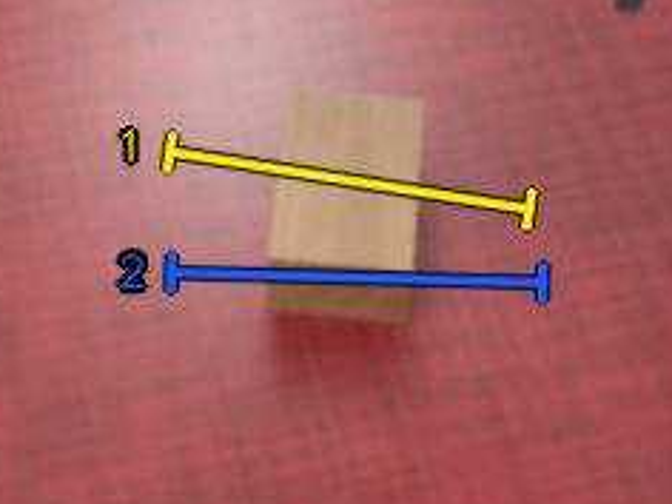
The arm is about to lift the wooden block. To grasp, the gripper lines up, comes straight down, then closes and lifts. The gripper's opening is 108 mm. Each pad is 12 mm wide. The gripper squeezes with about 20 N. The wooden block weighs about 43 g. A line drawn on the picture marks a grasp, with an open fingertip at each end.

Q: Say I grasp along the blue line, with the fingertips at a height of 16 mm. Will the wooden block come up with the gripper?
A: Yes.
